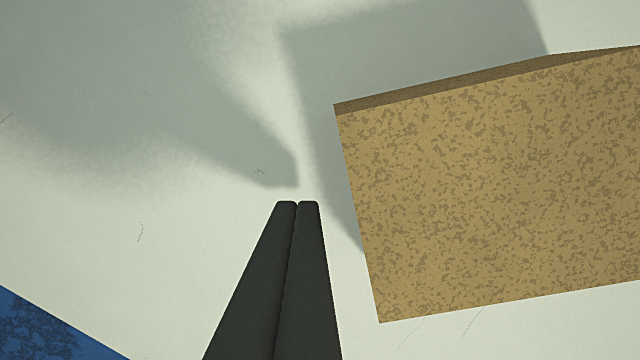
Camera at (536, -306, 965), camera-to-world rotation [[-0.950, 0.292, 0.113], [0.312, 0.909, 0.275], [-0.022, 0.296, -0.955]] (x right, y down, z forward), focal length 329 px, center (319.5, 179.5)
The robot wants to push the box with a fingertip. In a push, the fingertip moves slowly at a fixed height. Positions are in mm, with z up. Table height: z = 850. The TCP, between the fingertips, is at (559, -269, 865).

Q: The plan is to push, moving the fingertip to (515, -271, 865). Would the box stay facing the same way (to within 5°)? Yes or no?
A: No

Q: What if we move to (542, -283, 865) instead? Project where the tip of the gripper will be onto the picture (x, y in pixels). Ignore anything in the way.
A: (334, 157)

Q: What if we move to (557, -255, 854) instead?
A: (315, 231)
